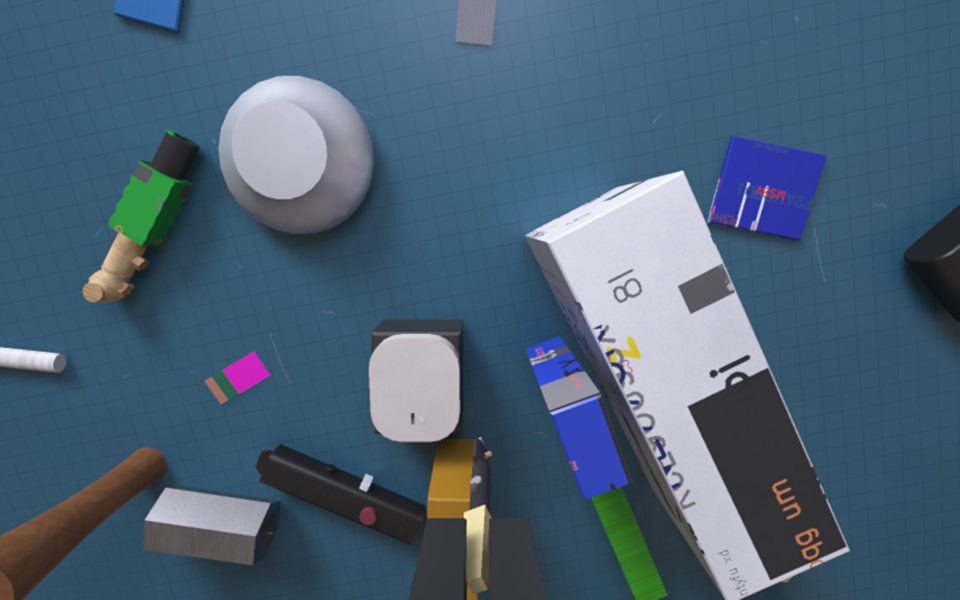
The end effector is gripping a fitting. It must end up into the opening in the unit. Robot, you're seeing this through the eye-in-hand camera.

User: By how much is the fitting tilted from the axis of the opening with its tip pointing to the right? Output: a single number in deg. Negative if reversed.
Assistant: 1

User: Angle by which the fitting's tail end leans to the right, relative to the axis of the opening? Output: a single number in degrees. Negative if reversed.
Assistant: -1

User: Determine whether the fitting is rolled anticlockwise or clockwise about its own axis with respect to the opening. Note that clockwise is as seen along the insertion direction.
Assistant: Anticlockwise

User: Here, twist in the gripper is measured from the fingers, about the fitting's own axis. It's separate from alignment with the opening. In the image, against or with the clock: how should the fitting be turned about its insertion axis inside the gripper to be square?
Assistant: with the clock

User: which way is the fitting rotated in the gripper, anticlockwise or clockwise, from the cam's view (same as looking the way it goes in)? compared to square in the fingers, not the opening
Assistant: anticlockwise

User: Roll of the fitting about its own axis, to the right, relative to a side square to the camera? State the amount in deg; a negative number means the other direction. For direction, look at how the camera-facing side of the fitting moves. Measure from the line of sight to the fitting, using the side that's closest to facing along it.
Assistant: -26

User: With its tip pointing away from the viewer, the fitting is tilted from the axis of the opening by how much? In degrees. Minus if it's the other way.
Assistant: -4

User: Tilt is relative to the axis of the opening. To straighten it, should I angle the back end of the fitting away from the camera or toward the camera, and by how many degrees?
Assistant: Toward the camera, 4 degrees

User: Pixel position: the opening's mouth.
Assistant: [412, 419]

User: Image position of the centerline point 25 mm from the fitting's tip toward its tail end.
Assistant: [480, 486]

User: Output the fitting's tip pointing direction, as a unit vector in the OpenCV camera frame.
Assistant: [0.03, -0.22, 0.97]

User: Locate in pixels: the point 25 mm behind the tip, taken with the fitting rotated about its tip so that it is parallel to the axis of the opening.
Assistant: [483, 481]

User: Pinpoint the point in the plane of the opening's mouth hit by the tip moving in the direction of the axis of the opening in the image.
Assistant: [481, 426]
